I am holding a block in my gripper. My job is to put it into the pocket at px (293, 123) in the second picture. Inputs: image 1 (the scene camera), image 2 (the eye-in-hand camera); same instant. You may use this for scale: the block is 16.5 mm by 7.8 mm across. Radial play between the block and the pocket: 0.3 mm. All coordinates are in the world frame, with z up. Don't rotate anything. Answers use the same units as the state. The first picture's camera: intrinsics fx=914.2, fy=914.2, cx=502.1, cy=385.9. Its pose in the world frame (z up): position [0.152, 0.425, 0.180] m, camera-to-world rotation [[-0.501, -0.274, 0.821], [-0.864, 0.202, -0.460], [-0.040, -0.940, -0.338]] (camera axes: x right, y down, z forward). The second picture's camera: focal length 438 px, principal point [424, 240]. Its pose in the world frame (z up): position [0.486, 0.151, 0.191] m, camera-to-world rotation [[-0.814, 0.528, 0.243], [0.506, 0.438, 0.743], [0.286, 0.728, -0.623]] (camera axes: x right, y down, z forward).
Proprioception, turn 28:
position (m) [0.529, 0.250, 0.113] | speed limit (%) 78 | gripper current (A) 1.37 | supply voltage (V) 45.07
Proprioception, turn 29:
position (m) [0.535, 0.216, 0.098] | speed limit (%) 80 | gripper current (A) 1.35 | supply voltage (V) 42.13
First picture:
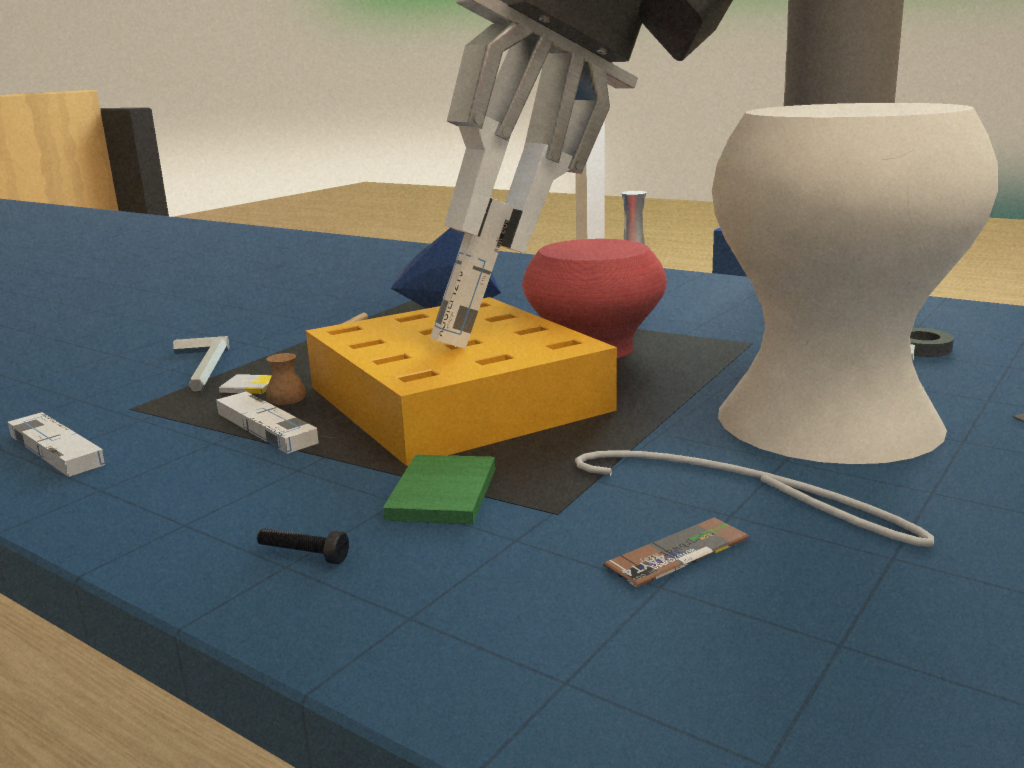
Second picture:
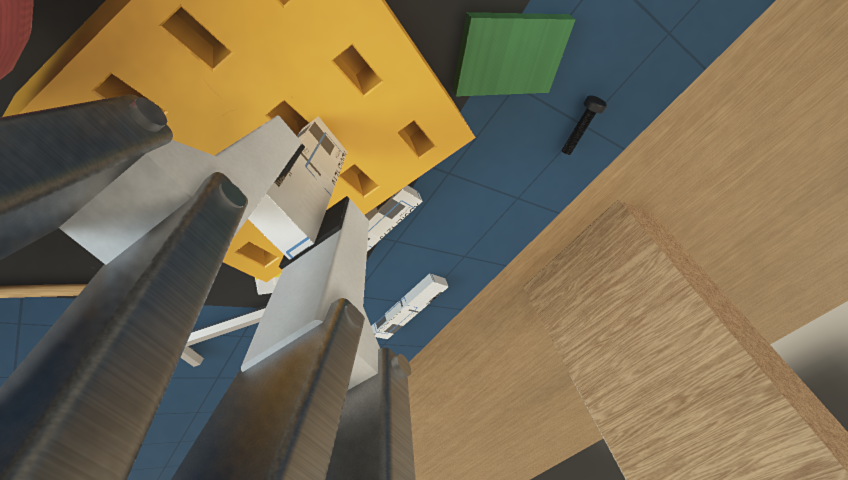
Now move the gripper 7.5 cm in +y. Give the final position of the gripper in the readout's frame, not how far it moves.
[0.535, 0.291, 0.098]

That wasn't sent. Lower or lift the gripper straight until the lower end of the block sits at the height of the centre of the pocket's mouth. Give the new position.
[0.535, 0.216, 0.094]

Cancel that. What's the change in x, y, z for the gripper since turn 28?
[0.006, -0.034, -0.015]
